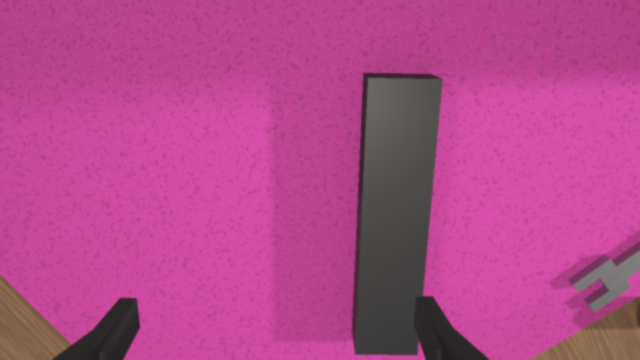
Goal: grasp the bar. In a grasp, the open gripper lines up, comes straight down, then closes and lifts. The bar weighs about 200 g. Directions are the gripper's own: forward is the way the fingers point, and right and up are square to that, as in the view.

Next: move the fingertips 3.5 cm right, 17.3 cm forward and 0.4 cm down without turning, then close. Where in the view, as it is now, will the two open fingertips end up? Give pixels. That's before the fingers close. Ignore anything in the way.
(277, 169) and (416, 169)

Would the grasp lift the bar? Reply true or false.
false

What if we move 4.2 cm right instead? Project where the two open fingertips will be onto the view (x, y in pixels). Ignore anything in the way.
(269, 311) and (541, 310)

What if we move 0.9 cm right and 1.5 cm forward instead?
(178, 289) and (432, 288)

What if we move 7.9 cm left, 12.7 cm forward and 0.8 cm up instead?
(62, 173) and (226, 173)

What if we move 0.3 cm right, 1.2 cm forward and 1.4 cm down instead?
(162, 328) and (414, 326)

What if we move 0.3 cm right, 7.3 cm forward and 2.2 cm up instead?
(192, 179) and (393, 179)

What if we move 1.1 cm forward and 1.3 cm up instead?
(145, 259) and (410, 258)
